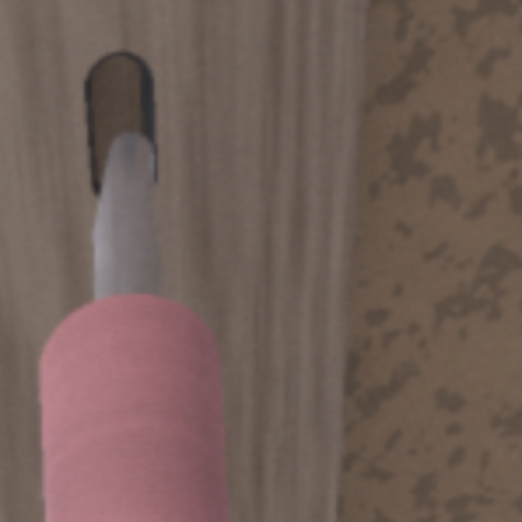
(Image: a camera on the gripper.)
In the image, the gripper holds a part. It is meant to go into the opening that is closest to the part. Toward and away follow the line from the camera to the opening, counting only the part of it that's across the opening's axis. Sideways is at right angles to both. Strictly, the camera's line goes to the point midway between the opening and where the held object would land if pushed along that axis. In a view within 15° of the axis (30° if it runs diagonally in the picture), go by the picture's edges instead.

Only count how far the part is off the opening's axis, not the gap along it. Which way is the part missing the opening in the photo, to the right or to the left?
It's missing it to the left.

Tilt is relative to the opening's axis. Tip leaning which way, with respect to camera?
Toward the camera.

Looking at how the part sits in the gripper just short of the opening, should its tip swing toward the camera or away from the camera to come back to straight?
Its tip should swing 4° away from the camera.

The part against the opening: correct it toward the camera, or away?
toward the camera

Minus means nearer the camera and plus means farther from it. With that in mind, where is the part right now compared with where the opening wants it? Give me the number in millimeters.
+2 mm

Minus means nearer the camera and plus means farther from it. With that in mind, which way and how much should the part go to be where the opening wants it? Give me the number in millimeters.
-2 mm

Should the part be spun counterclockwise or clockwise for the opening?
Counterclockwise

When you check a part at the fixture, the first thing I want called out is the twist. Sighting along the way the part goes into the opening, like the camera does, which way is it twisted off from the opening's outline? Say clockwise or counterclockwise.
clockwise

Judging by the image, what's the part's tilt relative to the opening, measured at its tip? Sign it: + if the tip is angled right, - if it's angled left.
14°

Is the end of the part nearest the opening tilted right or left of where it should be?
right

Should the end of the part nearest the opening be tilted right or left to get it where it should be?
left
